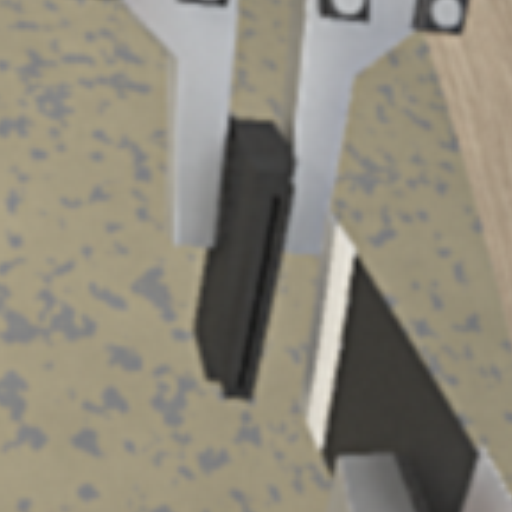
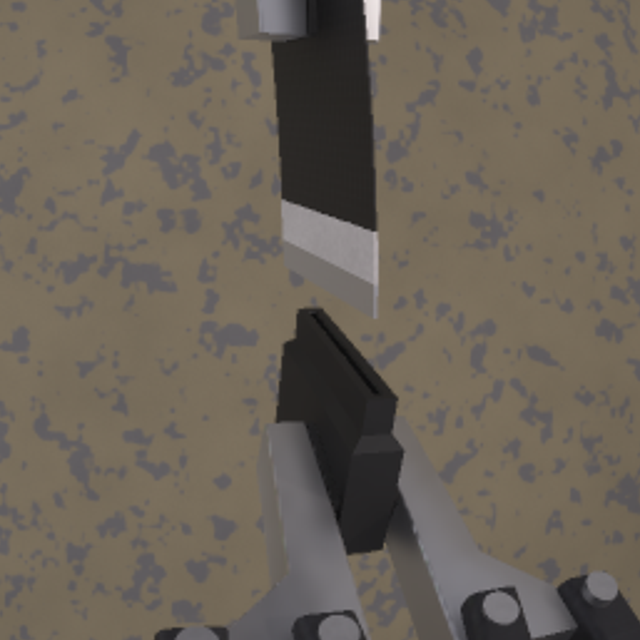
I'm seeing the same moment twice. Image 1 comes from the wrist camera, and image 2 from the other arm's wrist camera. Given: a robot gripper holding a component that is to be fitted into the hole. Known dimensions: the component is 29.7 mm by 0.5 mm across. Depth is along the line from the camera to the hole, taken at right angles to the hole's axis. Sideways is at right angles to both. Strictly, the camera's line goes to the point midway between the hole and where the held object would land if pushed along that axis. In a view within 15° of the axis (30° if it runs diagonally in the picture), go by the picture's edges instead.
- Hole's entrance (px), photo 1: (259, 298)
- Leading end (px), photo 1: (314, 313)
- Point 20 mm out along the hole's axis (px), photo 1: (289, 378)
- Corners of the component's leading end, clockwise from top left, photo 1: (324, 215), (328, 215), (303, 399), (299, 399)
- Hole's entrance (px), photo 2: (341, 347)
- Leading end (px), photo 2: (324, 288)
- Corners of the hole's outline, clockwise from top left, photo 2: (310, 312), (315, 312), (380, 391), (373, 392)
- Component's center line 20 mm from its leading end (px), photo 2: (319, 135)
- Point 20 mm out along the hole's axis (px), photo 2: (354, 208)
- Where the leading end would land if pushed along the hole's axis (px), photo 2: (317, 358)
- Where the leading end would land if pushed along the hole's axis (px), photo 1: (297, 276)
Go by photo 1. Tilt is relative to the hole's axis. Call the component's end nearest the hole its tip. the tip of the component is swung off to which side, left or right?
left
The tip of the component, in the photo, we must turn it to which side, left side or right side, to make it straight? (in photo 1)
right
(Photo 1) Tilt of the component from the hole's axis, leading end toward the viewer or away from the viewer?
Toward
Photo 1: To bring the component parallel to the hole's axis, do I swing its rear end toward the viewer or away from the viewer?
Toward
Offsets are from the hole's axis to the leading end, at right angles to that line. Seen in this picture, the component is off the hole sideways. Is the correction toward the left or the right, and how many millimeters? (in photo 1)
Toward the left, 6.0 mm
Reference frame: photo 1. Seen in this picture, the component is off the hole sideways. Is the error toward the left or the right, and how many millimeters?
Toward the right, 6.0 mm
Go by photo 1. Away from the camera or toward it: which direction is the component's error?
Toward the camera.
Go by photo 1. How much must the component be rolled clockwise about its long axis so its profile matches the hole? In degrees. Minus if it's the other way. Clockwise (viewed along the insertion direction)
6
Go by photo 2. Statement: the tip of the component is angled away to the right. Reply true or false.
true
